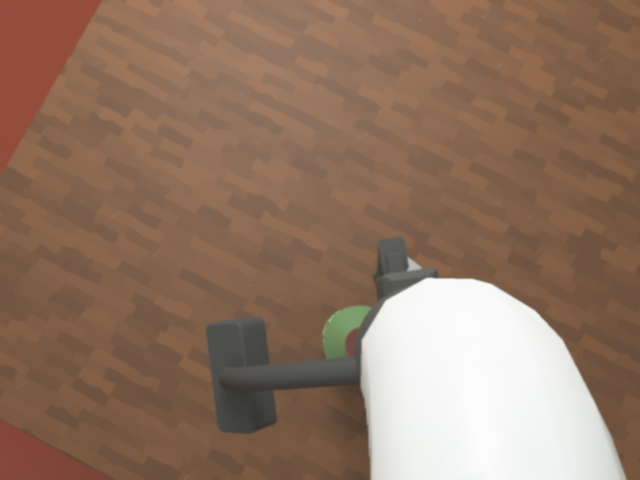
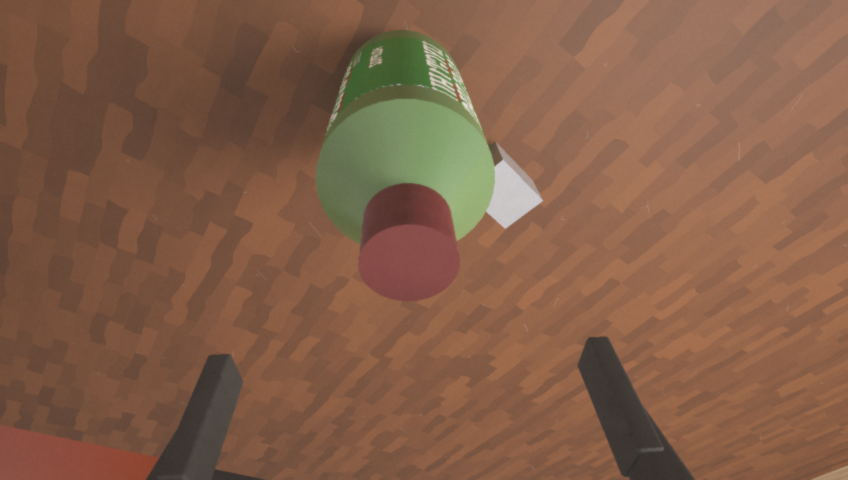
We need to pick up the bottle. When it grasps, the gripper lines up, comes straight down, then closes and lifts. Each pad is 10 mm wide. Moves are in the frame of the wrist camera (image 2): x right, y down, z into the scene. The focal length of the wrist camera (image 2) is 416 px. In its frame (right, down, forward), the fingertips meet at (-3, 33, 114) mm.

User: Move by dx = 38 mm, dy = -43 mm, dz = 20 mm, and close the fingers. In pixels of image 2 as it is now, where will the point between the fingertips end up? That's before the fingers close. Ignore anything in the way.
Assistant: (532, 206)

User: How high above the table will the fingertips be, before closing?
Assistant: 115 mm

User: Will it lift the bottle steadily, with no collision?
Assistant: No.
